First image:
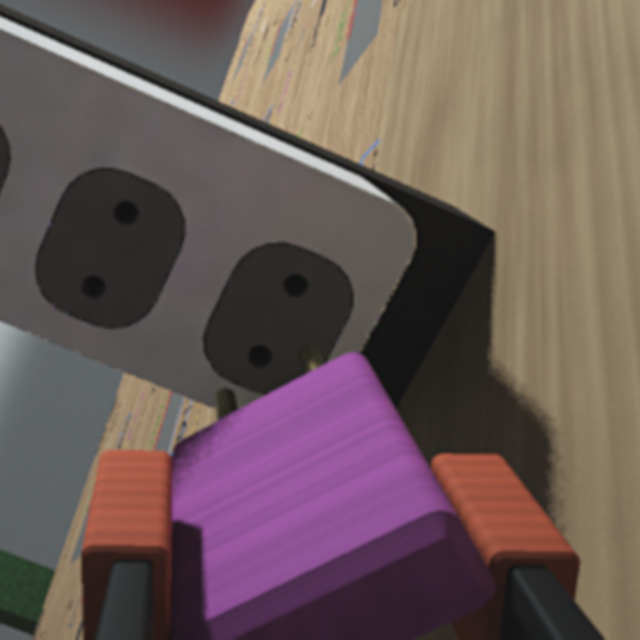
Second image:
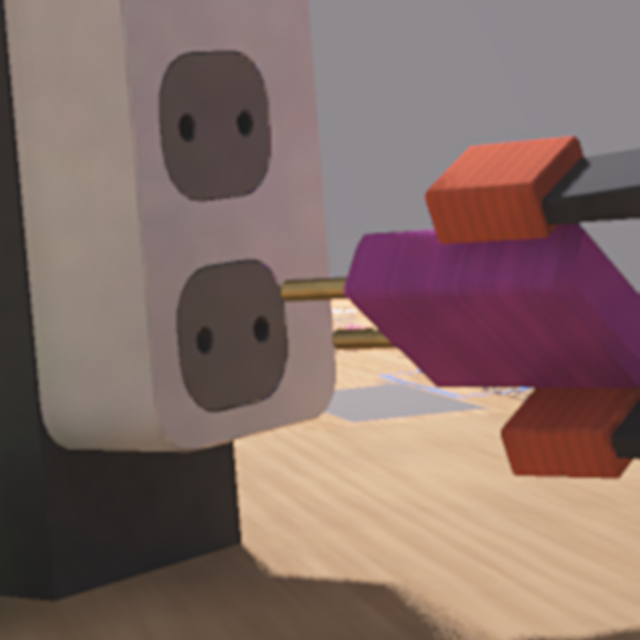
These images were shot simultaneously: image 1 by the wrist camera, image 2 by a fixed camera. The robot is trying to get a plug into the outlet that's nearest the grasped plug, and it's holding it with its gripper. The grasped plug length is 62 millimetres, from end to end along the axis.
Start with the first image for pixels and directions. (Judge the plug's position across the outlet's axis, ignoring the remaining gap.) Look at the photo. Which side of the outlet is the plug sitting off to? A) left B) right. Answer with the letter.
A
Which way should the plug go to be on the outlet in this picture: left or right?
right
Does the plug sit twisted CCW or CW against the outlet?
It sits twisted 36° CW.
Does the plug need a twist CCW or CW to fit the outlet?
It needs a 36° twist CCW.
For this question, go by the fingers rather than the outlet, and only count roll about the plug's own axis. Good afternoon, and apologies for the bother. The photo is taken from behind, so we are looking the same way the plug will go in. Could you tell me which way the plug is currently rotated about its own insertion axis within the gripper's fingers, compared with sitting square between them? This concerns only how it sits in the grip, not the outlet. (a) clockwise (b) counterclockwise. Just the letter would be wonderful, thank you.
b
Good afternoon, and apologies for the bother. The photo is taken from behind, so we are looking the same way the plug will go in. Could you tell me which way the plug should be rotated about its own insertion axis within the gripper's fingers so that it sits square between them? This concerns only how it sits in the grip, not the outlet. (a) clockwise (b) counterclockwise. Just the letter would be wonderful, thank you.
a
